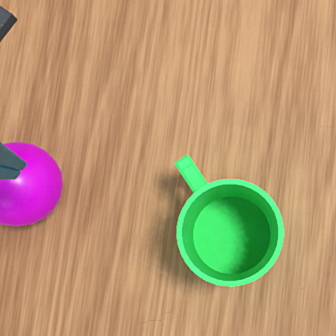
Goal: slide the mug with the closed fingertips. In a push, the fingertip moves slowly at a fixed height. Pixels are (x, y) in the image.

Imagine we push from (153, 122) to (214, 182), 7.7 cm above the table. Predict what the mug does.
It slides, and turns clockwise by about 10° (seen from above).
